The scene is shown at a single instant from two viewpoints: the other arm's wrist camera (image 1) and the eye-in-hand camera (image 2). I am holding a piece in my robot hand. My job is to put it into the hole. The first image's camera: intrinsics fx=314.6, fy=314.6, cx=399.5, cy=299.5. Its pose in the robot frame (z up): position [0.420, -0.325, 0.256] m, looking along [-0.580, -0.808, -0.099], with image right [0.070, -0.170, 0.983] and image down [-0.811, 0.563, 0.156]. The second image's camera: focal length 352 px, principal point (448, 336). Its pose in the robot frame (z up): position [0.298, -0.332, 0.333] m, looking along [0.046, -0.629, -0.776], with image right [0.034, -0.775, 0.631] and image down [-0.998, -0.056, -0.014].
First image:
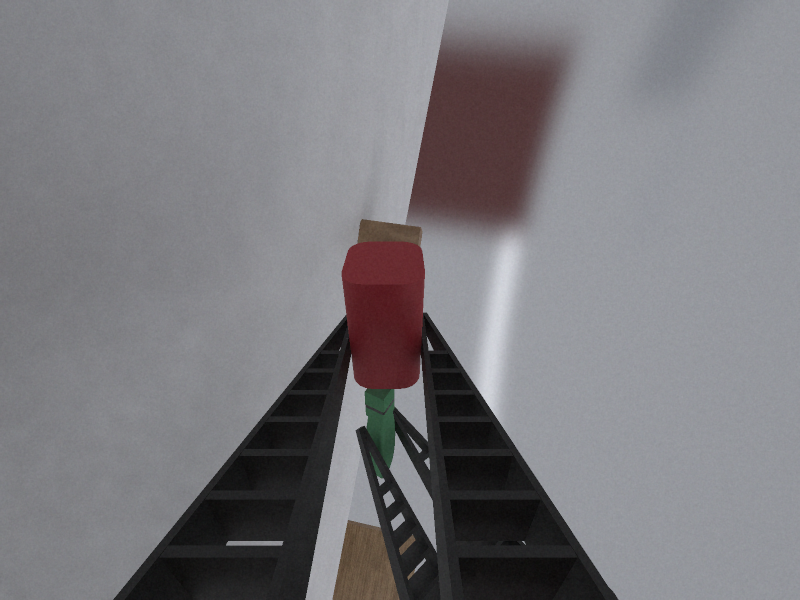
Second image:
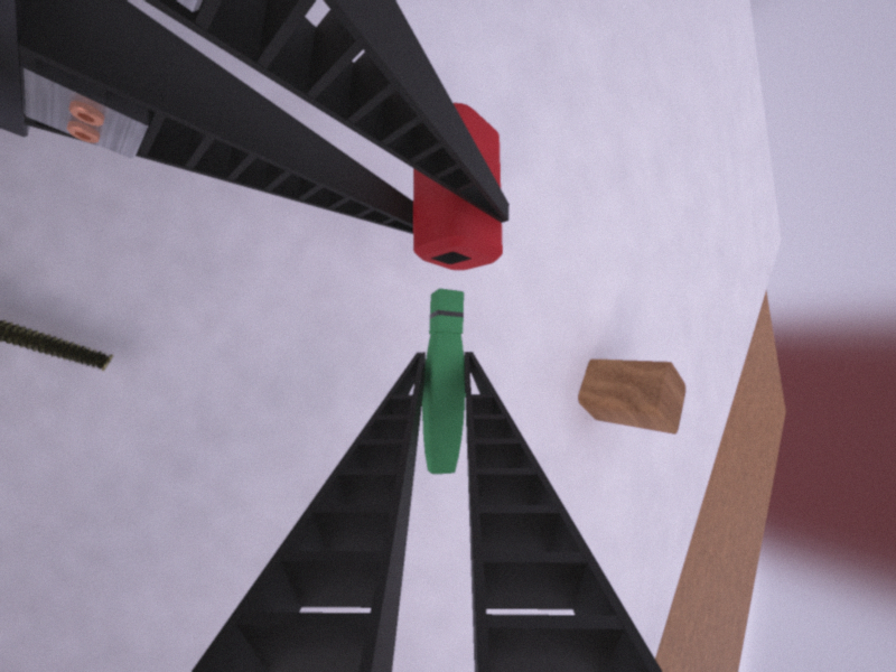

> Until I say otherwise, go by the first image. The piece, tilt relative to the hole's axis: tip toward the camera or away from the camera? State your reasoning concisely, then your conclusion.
Tip at (379, 388)
30 mm back along its center line: (380, 434)
If it were straight, that would be at (382, 432)
The difference has a component of 2.7 px toward the camera
At about 2.03 px/mm, that's 2.7 / 2.03 = 1.3 mm
Its rear end leans asin(1.3 / 30) = 2° that way, so its tip points away from the camera
So: away
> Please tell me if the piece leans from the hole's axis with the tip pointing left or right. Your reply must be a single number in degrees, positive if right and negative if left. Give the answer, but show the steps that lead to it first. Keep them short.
Tip at (379, 388)
30 mm back along its center line: (380, 434)
If it were straight, that would be at (382, 432)
The difference has a component of 1.3 px left
At about 2.23 px/mm, that's 1.3 / 2.23 = 0.6 mm
Its rear end leans asin(0.6 / 30) = 1° that way, so its tip points right
So: +1
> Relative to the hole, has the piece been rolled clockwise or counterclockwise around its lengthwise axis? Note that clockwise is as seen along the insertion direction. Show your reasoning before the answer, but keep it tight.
Across its tip, its midline runs from (370, 384) to (388, 392)
Matched to the hole, that would run from (368, 388) to (390, 388)
So it's rolled about 28° counterclockwise
So: counterclockwise
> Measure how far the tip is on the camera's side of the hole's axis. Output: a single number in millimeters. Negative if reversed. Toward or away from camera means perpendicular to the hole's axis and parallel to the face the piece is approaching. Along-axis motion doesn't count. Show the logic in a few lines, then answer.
The first image: tip at (379, 388), hole at (385, 369)
The second image: tip at (447, 292), hole at (451, 258)
Let g be the gap along the axis, d the offset away from the first image's camera, and s the offset to the right in the first image
s ≈ -2.4 mm
In the first image it looks 7.1 mm out along the axis: 0.68 g - 0.73 d - 0.01 s = 7.1
In the second image it looks 11.2 mm out along the axis: 0.95 g + 0.25 d - 0.18 s = 11.2
Solving: g = 11.2 mm, d = 0.7 mm
So: -0.7
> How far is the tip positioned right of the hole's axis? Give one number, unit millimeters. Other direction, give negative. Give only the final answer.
-2.4
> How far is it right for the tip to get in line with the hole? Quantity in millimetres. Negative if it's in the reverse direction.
+2.4
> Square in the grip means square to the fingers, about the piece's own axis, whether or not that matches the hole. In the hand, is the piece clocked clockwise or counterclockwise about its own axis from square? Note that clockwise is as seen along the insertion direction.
clockwise
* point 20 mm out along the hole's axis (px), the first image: (386, 403)
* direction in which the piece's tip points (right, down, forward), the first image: [0.02, -0.85, -0.53]
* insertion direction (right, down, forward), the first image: [0.00, -0.82, -0.57]
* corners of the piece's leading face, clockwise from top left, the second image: (431, 293), (439, 288), (463, 291), (454, 296)
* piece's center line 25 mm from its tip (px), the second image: (444, 367)
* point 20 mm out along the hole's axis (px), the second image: (452, 317)
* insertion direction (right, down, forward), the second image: [-0.01, -0.99, 0.10]
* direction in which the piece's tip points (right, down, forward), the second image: [0.03, -0.99, 0.13]
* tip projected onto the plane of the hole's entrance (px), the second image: (446, 260)
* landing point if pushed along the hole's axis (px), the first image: (378, 368)
